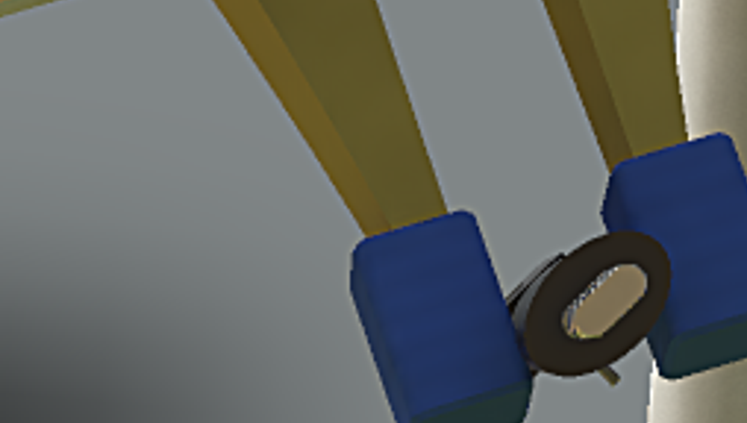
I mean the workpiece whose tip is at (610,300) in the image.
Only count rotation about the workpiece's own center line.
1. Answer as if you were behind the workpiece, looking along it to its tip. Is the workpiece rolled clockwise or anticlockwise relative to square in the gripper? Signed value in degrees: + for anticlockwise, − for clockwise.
-27.8
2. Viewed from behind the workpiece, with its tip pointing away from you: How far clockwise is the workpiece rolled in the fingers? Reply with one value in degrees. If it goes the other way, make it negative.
+27.8
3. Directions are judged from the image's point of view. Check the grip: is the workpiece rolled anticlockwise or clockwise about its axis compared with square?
Anticlockwise
